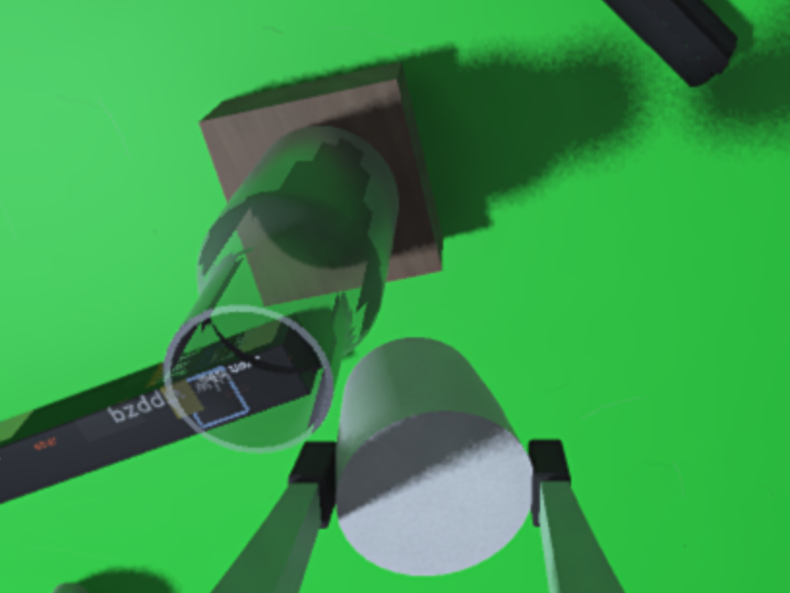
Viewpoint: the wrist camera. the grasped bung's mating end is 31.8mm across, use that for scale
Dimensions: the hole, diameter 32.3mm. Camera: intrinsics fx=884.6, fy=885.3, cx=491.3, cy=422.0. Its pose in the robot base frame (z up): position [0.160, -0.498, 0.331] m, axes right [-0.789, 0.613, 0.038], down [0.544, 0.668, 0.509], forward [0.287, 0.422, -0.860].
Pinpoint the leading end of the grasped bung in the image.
x=412, y=399
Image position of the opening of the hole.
x=249, y=382
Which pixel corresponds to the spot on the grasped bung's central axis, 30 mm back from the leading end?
x=433, y=483
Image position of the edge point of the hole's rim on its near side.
x=262, y=314
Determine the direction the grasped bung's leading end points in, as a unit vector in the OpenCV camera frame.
[-0.20, -0.51, 0.84]
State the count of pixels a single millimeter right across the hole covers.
4.9
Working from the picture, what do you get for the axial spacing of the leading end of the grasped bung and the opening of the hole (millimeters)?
9.6 mm
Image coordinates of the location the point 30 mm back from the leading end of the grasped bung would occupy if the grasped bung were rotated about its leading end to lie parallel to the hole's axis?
x=405, y=484
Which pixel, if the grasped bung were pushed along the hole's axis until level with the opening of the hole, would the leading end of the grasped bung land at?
x=414, y=377
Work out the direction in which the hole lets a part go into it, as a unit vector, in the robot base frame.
[0.00, 0.00, -1.00]
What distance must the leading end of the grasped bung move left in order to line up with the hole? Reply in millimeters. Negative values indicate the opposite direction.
32.7
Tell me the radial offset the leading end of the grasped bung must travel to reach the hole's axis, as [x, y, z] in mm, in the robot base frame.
[27.6, -20.7, 0.0]
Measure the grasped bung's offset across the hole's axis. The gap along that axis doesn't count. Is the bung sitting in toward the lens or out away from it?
in
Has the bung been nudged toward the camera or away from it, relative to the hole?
Toward it
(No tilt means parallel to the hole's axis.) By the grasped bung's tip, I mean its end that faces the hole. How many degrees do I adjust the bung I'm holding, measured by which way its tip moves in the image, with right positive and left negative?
9°
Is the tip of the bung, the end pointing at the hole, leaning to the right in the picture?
No
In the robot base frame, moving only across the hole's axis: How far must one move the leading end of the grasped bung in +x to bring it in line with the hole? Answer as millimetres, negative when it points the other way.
27.6
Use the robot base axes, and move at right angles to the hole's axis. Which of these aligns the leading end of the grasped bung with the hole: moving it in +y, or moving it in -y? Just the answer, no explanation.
-y
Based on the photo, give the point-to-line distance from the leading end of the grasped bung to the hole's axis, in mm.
34.5 mm
